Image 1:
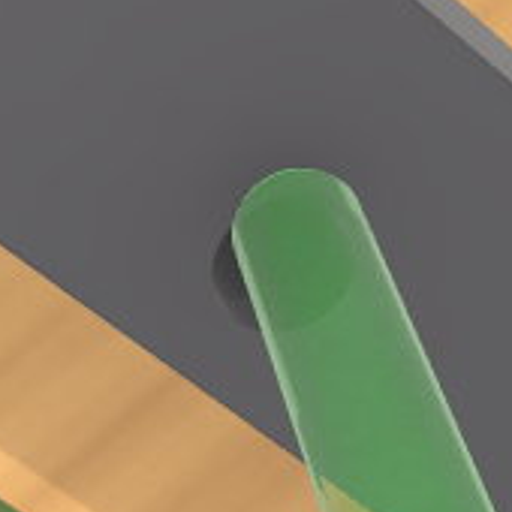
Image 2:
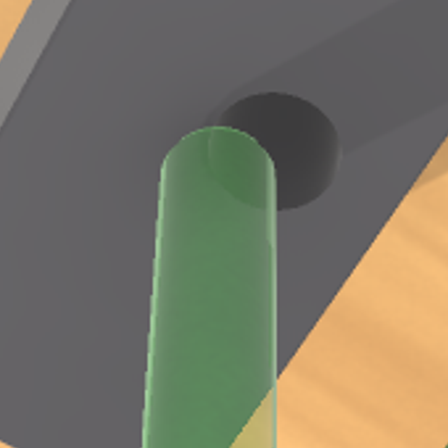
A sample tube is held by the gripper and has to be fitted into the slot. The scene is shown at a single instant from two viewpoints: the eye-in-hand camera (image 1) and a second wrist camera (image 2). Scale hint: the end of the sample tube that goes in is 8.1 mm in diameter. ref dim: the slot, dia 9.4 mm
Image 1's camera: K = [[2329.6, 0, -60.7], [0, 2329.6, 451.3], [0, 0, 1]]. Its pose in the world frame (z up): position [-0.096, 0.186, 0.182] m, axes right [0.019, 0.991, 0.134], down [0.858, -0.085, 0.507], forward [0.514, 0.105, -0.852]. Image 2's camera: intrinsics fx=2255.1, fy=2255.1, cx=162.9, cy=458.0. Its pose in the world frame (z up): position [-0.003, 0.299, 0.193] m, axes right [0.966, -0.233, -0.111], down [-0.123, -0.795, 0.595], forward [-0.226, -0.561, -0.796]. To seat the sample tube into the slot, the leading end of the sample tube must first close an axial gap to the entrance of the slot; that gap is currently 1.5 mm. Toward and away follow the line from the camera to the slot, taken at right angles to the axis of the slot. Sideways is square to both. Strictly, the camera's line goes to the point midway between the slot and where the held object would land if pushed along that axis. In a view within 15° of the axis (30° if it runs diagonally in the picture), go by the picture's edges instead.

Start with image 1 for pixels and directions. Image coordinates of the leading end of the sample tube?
(294, 220)
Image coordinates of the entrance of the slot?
(284, 266)
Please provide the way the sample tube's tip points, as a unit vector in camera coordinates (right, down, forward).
[-0.06, -0.56, 0.83]
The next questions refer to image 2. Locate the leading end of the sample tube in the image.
(218, 171)
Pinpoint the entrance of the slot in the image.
(274, 152)
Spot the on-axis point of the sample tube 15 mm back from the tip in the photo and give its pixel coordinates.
(214, 296)
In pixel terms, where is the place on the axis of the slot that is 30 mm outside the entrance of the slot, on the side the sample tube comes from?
(238, 395)
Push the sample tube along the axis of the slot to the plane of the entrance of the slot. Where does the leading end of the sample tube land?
(220, 160)
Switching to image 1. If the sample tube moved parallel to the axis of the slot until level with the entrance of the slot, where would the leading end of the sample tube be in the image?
(287, 210)
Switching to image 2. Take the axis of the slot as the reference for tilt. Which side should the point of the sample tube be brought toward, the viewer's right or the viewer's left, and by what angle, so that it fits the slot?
The viewer's right, 5°
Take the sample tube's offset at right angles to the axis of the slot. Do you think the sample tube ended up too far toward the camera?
No
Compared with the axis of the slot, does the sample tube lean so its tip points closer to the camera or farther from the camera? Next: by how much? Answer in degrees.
3° closer
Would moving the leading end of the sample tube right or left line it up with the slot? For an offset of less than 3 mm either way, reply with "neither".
right
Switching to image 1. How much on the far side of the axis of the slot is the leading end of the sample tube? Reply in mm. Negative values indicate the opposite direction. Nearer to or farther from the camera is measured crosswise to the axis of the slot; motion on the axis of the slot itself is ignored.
-3.4
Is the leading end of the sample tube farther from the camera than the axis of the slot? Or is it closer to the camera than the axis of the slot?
closer
